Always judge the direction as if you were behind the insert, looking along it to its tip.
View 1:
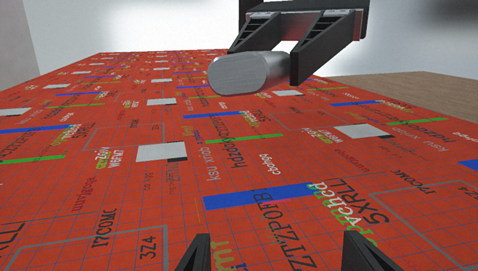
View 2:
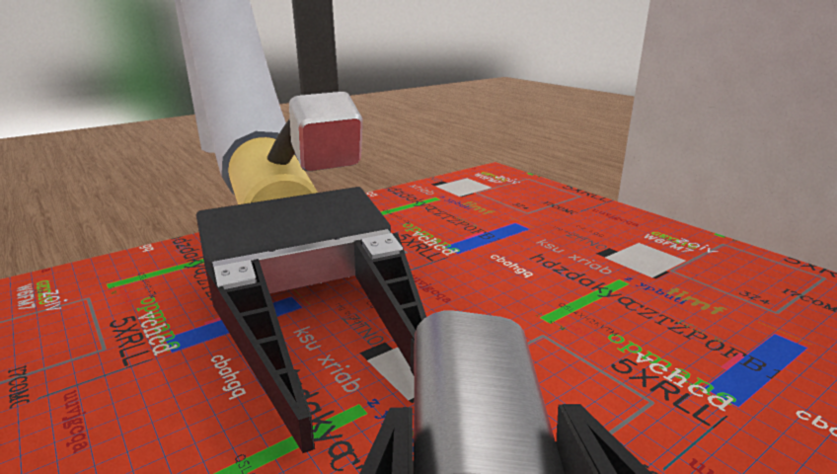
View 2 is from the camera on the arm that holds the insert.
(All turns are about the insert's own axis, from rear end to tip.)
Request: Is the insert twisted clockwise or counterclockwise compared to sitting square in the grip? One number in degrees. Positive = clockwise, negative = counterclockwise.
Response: 9
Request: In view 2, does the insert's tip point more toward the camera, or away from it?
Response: away
